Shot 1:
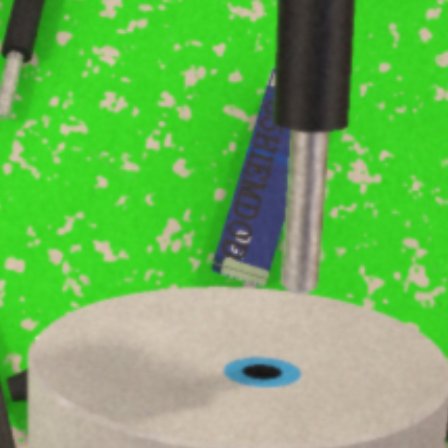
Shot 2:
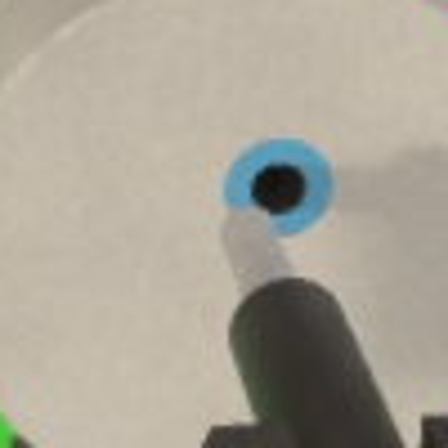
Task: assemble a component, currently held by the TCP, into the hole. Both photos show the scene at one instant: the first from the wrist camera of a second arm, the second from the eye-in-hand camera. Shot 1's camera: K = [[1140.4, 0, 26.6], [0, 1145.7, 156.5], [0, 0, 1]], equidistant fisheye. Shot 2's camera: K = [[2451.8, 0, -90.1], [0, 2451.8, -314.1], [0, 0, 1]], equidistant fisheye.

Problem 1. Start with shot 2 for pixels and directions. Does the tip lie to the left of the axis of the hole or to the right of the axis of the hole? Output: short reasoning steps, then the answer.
Tip at (245, 228), hole at (278, 188)
Gap along the axis ≈ 8.9 mm
Pushed straight in, it lands at (230, 178)
Its miss has a component of 42.5 px to the left
Scale that way ≈ 13.18 px/mm
Offset = 42.5 / 13.18 = 3.2 mm
Final answer: Left
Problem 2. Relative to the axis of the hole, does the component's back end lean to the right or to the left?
Right
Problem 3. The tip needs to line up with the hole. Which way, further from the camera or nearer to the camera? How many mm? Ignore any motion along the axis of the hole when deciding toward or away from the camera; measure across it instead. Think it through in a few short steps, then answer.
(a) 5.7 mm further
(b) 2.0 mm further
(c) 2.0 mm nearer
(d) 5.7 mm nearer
Shot 2: tip at (245, 228), hole at (278, 188)
Shot 1: tip at (298, 289), hole at (262, 372)
Let g be the gap along the axis, d the offset away from shot 2's camera, and s the offset to the right in shot 2
s ≈ -3.2 mm
In shot 2 it looks 2.0 mm out along the axis: 0.43 g + 0.9 d + 0.02 s = 2.0
In shot 1 it looks 9.0 mm out along the axis: 0.93 g + 0.18 d - 0.33 s = 9.0
Solving: g = 8.9 mm, d = -2.0 mm
Final answer: b
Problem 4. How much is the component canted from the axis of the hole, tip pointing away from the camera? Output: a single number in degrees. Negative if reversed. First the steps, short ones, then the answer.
If it were straight, the component would be seen about 26° from end-on
It's seen about 24° from end-on
Its back end leans 26 - 24 = 2° nearer to the camera, so its tip points further from the camera
Final answer: 2
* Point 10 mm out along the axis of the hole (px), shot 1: (268, 283)
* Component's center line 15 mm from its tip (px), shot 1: (308, 151)
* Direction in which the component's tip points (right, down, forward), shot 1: [0.00, 0.97, 0.26]
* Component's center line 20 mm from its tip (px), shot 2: (292, 344)
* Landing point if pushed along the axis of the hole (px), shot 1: (293, 367)
